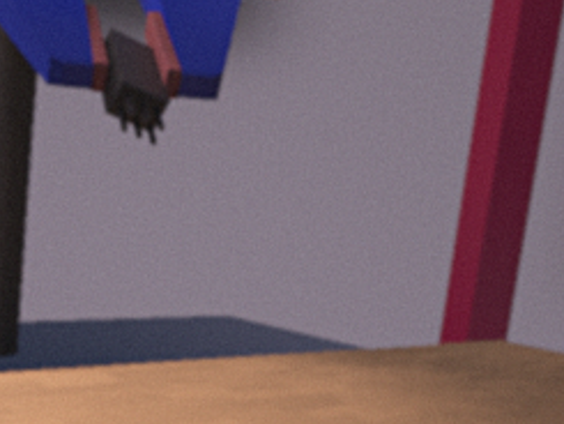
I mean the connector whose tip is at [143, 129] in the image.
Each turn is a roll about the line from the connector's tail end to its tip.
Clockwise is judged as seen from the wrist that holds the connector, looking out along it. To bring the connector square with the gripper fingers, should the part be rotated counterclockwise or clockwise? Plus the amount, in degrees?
Clockwise, 19°
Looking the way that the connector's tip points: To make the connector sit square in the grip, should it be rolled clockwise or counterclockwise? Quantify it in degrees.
Clockwise, 19°
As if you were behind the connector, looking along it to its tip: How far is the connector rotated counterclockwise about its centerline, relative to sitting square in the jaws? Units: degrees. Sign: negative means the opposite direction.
+19
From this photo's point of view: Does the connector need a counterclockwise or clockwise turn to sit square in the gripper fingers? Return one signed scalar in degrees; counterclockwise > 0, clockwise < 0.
+19
